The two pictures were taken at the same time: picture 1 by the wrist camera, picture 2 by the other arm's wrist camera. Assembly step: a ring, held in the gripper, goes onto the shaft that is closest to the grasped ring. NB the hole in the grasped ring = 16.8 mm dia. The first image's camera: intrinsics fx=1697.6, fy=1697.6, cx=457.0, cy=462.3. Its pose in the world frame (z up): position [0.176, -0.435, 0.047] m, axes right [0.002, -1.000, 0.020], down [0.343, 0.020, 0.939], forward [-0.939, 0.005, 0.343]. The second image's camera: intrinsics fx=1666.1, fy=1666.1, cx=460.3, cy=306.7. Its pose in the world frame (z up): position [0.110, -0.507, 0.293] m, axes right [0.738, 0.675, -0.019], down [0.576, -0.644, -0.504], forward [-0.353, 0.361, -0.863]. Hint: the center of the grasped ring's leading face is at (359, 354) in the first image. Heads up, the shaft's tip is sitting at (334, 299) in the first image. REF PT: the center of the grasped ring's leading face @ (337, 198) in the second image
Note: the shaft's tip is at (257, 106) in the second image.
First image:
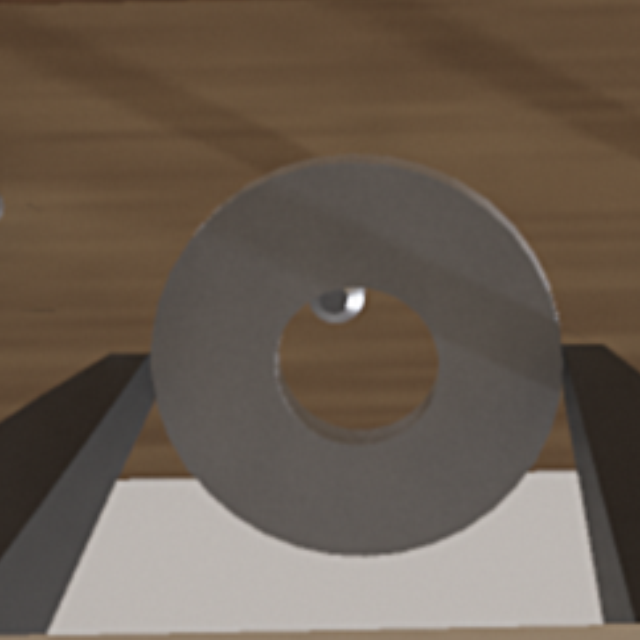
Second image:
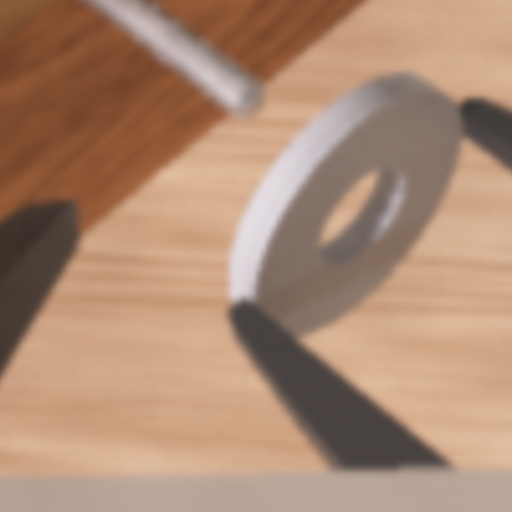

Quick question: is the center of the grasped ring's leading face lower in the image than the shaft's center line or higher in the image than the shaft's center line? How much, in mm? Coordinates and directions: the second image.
Lower, 3.4 mm
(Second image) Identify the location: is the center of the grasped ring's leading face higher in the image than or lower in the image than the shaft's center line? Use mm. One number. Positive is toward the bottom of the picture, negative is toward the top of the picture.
3.4
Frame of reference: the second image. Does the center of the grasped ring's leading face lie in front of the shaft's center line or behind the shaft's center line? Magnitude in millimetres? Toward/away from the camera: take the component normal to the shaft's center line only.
In front, 2.1 mm
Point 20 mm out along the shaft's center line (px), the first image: (321, 347)
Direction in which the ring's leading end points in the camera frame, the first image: [0.00, -0.34, 0.94]
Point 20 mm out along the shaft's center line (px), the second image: (354, 181)
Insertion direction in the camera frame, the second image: [-0.74, -0.58, 0.35]
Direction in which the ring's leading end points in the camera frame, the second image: [-0.74, -0.58, 0.35]
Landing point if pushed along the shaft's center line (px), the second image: (237, 120)
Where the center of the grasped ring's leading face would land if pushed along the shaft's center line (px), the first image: (368, 304)
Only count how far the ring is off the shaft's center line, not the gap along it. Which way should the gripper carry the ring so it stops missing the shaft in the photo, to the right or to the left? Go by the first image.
It should carry it to the left.
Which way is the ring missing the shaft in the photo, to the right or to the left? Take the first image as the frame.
It's missing it to the right.
